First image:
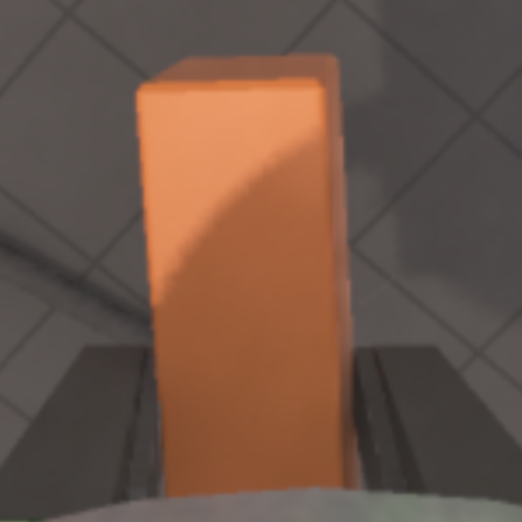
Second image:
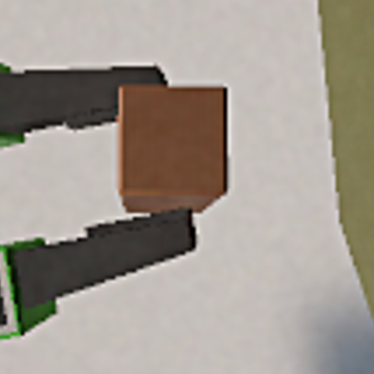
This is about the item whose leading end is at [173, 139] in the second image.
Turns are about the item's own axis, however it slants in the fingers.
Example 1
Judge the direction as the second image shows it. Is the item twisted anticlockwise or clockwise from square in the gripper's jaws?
Clockwise
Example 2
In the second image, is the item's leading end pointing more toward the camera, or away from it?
Toward
